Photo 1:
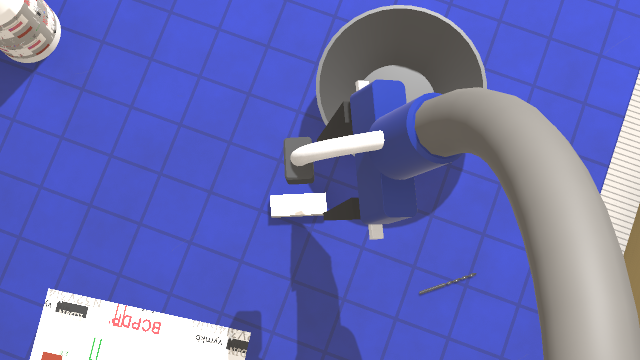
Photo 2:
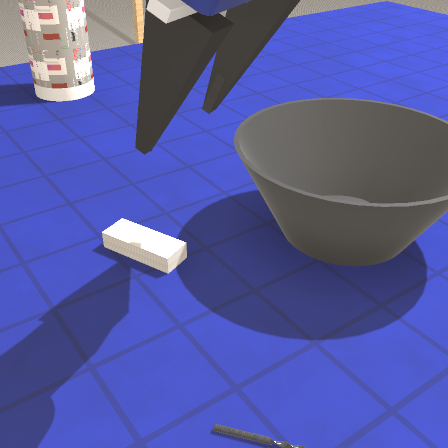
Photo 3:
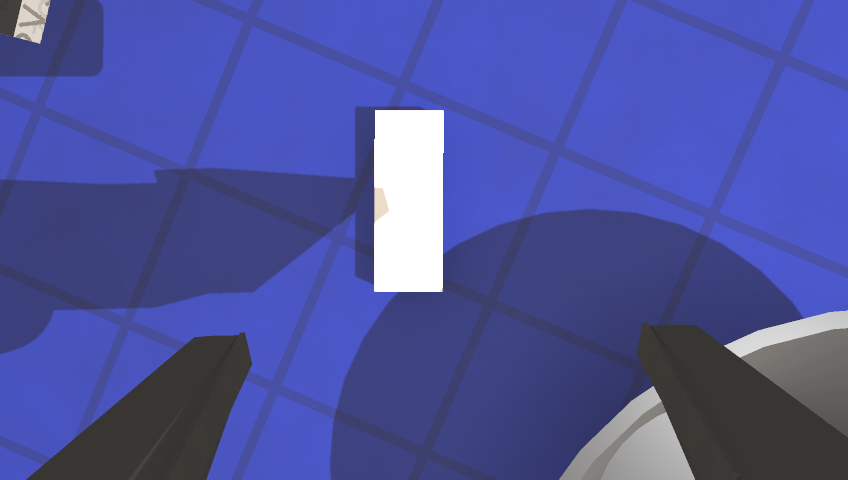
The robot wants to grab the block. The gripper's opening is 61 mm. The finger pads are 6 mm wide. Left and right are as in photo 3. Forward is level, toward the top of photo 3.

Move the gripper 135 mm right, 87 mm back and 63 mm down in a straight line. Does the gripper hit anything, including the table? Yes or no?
Yes
